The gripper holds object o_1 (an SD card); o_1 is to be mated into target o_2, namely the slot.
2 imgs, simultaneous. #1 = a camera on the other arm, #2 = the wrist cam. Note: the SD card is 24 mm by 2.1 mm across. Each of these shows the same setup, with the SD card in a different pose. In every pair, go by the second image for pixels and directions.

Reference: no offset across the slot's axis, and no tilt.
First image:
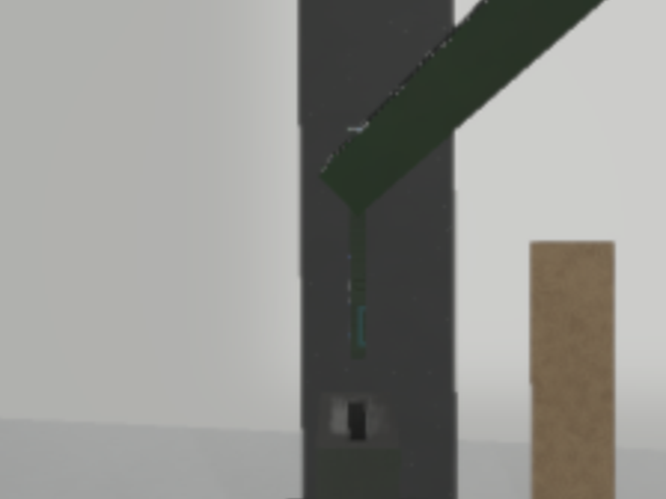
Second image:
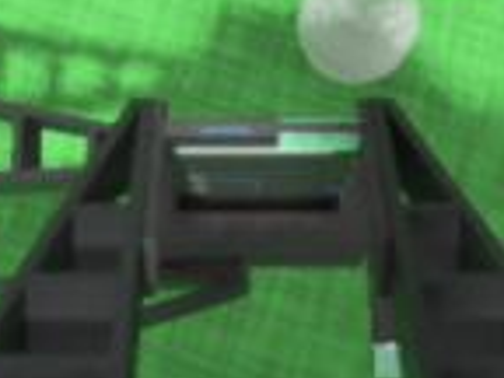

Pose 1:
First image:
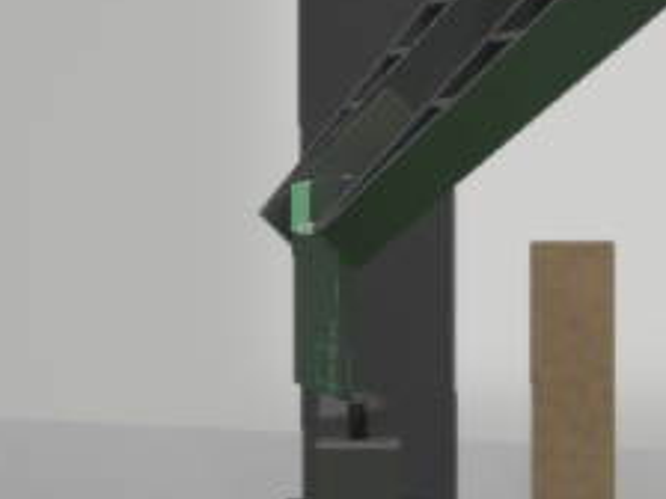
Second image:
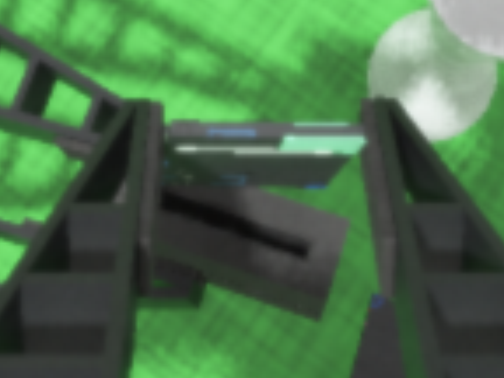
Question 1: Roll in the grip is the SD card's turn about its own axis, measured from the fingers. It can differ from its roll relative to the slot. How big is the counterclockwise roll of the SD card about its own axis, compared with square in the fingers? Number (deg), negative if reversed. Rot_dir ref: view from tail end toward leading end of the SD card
0
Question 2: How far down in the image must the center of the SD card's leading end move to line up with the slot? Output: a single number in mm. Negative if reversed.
+4.9
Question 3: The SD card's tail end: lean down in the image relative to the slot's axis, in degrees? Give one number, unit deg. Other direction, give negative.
+2
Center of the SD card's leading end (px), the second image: (241, 179)
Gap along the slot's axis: 4.0 mm

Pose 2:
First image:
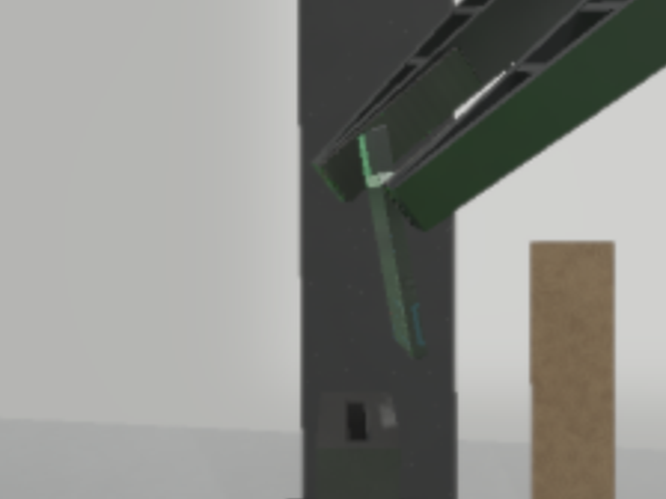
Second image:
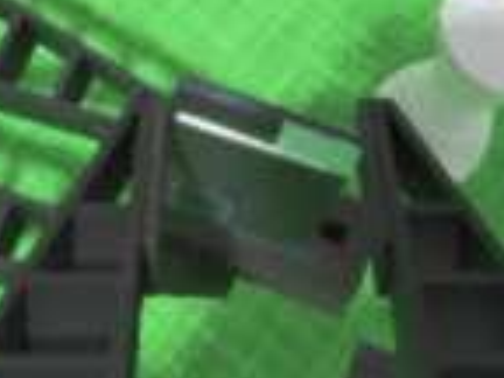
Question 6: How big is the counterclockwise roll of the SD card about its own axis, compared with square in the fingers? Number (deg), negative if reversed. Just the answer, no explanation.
-16
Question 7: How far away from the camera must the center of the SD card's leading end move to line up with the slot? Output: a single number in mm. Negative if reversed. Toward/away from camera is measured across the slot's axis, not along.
+7.3
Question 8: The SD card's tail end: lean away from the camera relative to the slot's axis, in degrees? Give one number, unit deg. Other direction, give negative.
+10
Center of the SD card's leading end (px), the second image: (225, 219)
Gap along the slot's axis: 11.7 mm

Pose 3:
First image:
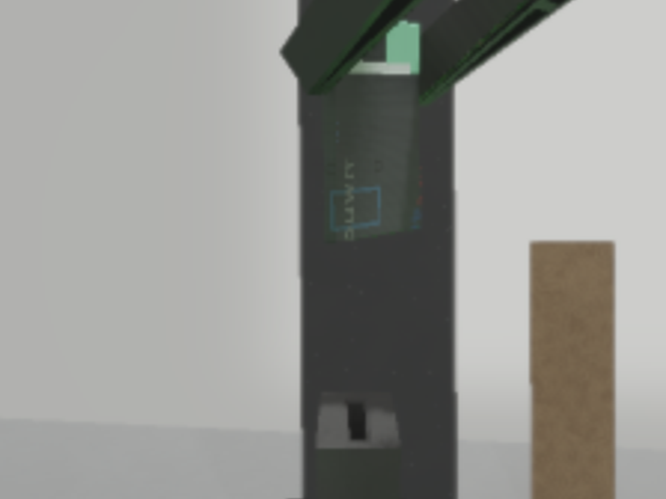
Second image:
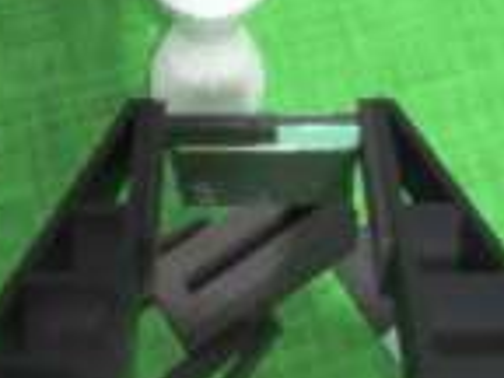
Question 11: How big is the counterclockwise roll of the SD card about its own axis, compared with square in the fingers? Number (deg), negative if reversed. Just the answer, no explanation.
0
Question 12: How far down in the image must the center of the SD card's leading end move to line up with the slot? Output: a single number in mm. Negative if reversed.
-1.2
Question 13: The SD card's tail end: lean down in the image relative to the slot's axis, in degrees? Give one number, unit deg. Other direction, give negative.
0
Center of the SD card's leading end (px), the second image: (267, 198)
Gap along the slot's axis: 27.6 mm

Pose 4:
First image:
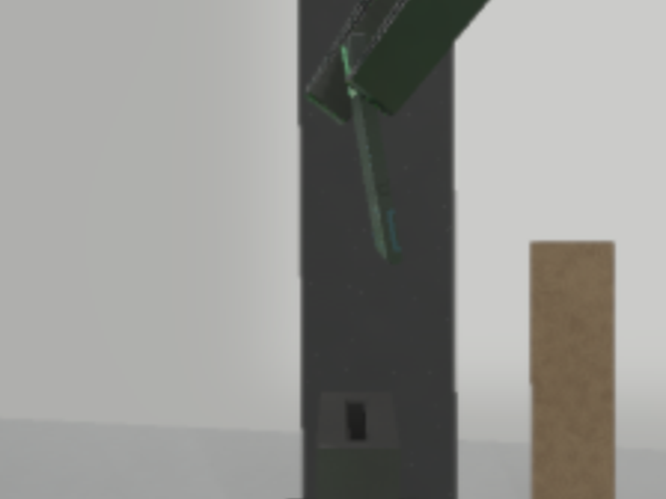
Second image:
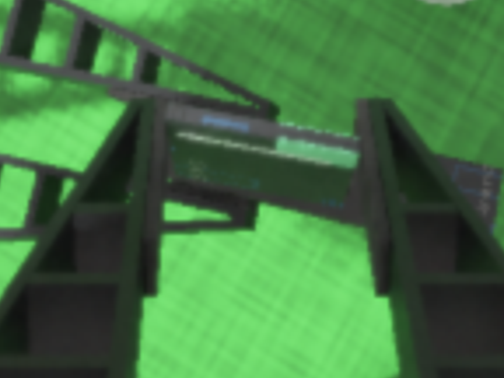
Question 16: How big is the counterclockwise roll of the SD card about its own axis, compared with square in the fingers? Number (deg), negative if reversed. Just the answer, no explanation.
-11
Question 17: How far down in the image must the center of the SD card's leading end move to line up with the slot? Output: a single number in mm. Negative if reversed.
-4.5
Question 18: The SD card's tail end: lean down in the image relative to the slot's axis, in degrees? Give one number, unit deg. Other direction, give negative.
-9
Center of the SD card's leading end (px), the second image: (259, 184)
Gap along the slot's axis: 24.9 mm

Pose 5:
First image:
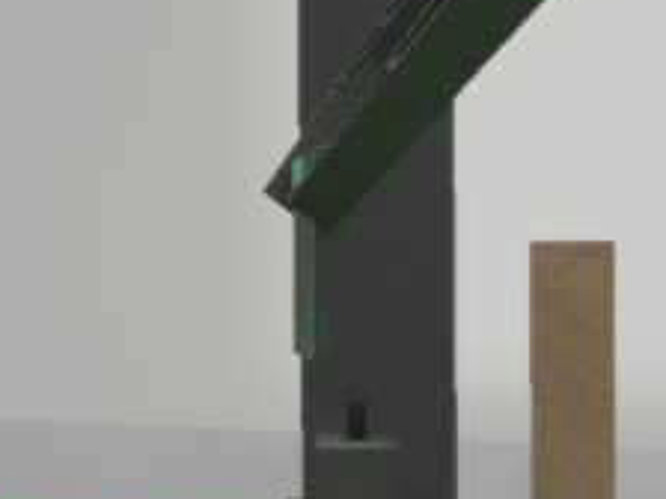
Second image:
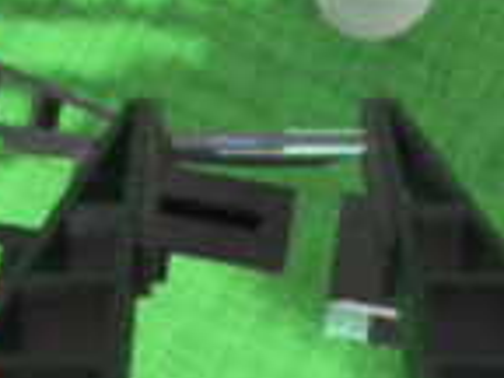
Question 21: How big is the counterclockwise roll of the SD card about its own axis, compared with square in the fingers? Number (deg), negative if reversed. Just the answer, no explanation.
0
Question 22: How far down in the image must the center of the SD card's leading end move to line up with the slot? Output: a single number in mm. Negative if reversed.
+5.9
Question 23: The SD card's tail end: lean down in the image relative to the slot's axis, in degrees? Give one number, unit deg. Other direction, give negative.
+2
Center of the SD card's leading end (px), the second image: (238, 159)
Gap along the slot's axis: 7.7 mm
